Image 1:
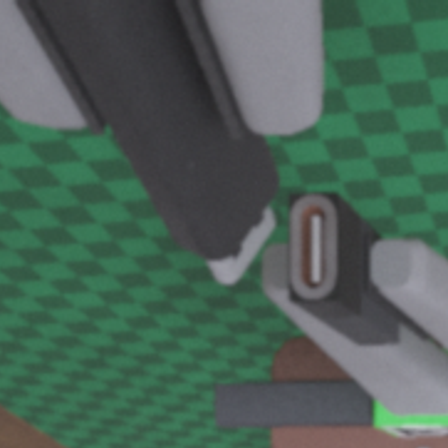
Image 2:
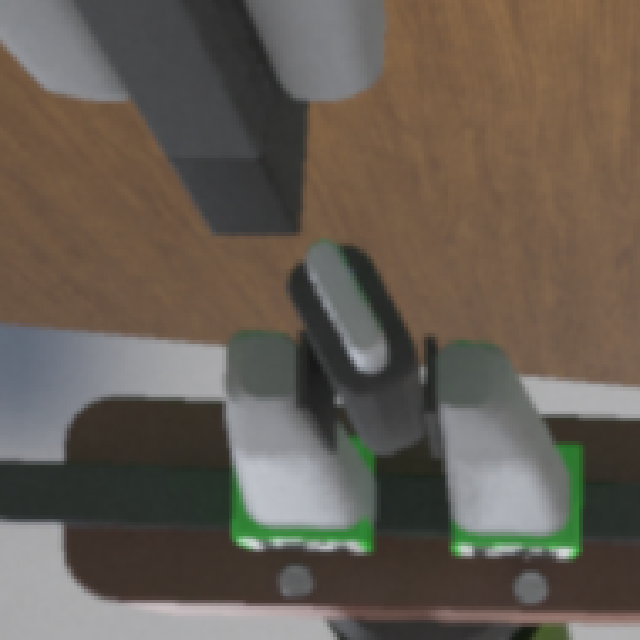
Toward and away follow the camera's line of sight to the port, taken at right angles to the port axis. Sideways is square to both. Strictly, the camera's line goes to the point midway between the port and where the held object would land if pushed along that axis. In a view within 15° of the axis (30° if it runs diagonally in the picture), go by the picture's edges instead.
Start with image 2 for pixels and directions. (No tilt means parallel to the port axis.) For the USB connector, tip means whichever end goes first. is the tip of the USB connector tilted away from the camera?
no

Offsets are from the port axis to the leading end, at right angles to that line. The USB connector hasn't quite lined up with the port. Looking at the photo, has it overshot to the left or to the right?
It has overshot to the right.

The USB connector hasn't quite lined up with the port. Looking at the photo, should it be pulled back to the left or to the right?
It should be pulled back to the left.

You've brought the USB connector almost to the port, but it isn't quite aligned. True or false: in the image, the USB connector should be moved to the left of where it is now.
True

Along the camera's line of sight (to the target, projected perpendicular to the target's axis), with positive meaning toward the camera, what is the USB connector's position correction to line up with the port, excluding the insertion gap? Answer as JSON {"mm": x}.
{"mm": -4}

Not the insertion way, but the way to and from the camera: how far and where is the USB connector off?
4 mm too close to the camera

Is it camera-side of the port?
Yes.
